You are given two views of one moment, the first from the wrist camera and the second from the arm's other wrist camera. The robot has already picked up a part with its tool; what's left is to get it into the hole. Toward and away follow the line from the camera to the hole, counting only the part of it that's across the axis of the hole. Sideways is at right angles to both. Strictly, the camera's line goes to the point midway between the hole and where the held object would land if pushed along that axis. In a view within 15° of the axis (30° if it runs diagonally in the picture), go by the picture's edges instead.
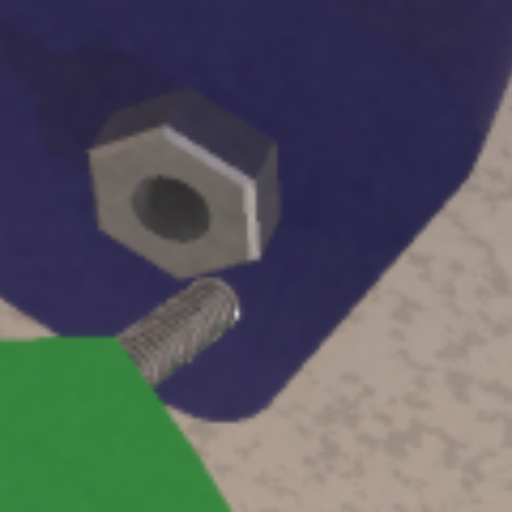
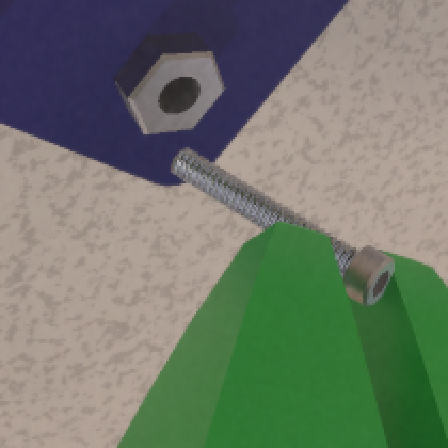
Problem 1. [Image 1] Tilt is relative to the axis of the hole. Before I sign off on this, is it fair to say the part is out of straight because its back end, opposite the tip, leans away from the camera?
No
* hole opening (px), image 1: (170, 209)
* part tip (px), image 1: (213, 303)
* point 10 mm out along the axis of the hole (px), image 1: (100, 332)
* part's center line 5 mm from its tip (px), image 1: (170, 336)
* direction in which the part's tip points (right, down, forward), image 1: [0.57, -0.24, 0.79]
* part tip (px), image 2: (180, 161)
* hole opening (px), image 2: (179, 95)
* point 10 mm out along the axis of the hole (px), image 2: (226, 157)
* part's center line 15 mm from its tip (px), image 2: (304, 236)
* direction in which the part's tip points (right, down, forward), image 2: [-0.77, -0.41, 0.50]
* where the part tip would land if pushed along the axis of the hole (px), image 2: (159, 130)
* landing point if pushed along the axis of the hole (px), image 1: (245, 242)

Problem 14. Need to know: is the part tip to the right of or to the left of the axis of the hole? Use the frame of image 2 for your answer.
left

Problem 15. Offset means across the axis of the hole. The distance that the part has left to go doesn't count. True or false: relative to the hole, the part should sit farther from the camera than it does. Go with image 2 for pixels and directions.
False

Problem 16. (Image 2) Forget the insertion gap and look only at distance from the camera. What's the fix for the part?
Move it toward the camera.
